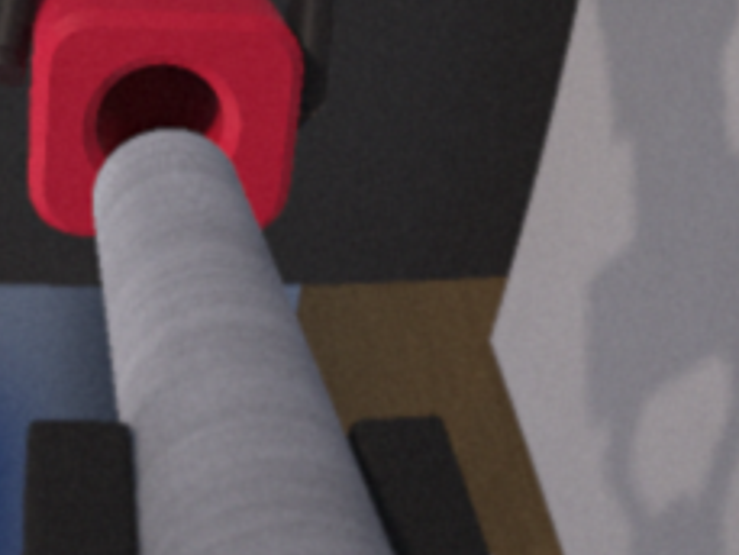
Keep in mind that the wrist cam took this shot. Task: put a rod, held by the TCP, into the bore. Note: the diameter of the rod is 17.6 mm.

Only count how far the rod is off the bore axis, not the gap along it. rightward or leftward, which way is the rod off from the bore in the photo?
leftward
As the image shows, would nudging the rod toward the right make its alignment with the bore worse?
No
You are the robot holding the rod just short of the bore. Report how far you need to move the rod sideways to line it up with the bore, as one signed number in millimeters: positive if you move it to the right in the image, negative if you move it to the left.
+1.5 mm
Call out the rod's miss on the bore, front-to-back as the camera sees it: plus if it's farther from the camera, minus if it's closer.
-1.5 mm
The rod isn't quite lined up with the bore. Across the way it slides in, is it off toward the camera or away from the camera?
toward
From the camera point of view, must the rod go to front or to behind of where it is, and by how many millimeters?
To behind, 1.5 mm
